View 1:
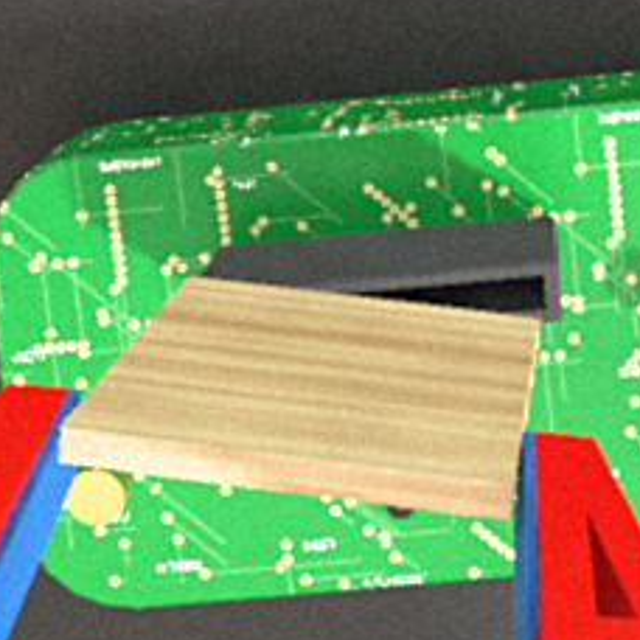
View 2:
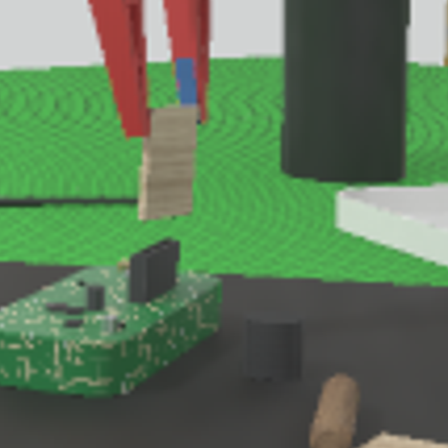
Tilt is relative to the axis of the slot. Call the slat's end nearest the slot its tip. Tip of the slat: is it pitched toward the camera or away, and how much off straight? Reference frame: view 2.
Toward, 2.4°
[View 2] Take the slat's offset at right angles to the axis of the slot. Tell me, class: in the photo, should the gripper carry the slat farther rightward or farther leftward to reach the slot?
It should carry it farther leftward.
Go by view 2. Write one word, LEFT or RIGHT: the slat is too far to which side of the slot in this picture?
RIGHT
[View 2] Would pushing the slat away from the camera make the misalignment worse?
No
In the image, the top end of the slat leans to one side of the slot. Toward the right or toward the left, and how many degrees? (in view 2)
Toward the right, 1.9°
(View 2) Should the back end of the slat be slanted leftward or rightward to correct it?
It should be slanted leftward.
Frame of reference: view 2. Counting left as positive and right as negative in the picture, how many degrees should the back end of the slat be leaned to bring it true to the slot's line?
1.9°
